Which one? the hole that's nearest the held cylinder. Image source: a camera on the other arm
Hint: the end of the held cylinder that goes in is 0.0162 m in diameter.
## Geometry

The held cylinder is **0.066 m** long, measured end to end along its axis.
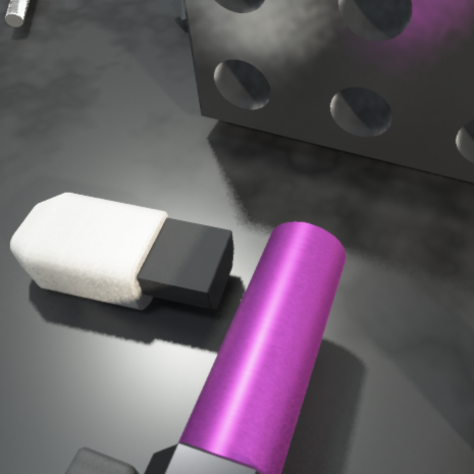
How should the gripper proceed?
It's lined up and straight, so push it straight in.

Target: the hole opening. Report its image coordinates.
(360, 112)

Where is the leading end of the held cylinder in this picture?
(307, 248)

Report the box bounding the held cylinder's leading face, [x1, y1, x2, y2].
[270, 221, 346, 273]

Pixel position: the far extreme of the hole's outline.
(352, 134)

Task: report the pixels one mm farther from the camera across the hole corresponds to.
2.9

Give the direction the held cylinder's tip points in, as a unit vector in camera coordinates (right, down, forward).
[0.28, -0.67, 0.68]

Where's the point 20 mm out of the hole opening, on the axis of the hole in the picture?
(340, 165)

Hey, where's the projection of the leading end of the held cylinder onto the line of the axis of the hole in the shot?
(307, 248)

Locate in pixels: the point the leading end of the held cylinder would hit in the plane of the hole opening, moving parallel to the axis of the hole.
(360, 112)

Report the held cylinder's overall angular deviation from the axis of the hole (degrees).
2°
